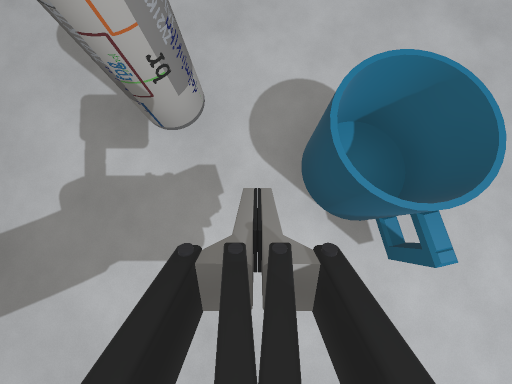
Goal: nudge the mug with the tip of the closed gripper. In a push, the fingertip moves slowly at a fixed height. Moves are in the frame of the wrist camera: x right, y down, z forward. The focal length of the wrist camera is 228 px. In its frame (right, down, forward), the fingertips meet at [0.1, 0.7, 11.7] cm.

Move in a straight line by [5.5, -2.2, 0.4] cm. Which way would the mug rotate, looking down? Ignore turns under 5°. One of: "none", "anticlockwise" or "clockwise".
none

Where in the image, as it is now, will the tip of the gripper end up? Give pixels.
[361, 163]

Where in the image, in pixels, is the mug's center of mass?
[374, 163]
